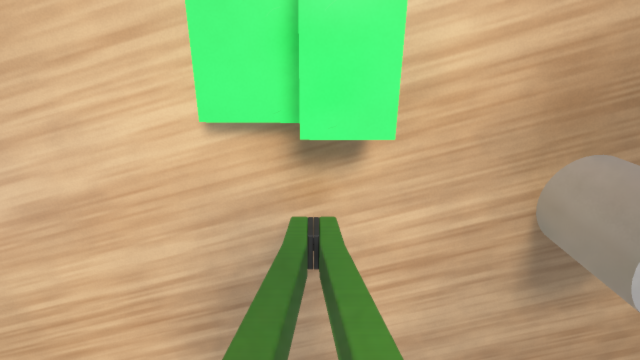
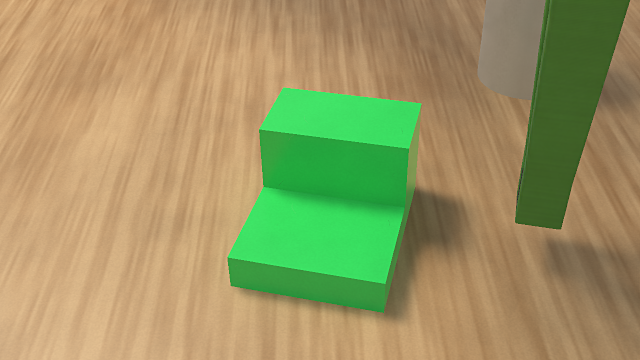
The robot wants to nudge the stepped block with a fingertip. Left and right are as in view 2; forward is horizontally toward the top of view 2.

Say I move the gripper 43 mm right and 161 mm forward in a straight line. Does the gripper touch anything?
Yes.
